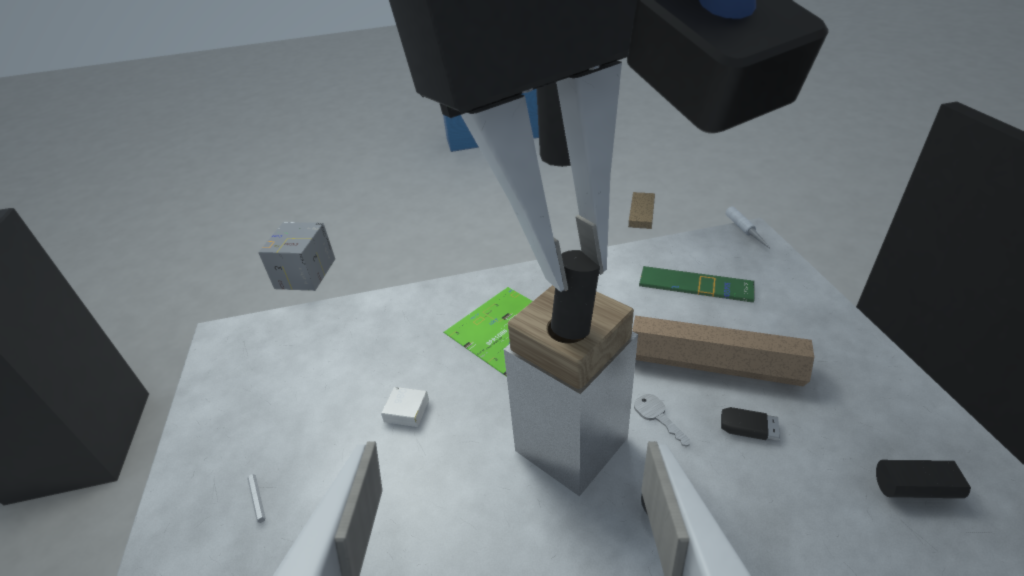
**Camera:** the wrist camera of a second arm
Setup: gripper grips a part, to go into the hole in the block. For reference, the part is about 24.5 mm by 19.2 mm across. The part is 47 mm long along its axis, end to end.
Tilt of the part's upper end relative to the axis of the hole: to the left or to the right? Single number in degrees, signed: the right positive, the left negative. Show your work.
Tip at (570, 326)
30 mm back along its center line: (576, 285)
If it were straight, that would be at (570, 289)
The difference has a component of 6.0 px to the right
At about 1.74 px/mm, that's 6.0 / 1.74 = 3.4 mm
Its upper end leans asin(3.4 / 30) = 7° that way, so its tip points to the left
Final answer: 7
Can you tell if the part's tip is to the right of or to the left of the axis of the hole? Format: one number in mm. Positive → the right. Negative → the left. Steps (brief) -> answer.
Tip at (570, 326), hole at (567, 328)
Gap along the axis ≈ 1.8 mm
Pushed straight in, it lands at (570, 329)
Its miss has a component of 3.0 px to the right
Scale that way ≈ 1.65 px/mm
Offset = 3.0 / 1.65 = 1.8 mm
Final answer: 1.8
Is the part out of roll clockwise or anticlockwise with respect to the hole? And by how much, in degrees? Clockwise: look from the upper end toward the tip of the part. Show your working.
Across its tip, its midline runs from (557, 330) to (584, 323)
Matched to the hole, that would run from (561, 333) to (580, 320)
So it's rolled about 22° clockwise
Final answer: Clockwise, 22 deg
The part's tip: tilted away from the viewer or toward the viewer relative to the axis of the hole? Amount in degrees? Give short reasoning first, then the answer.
If it were straight, the part would be seen about 46° from end-on
It's seen about 54° from end-on
Its upper end leans 54 - 46 = 8° away from the viewer, so its tip points toward the viewer
Final answer: Toward, 8 deg
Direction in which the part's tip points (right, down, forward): [-0.05, 0.84, 0.54]
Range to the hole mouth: 35.0 cm
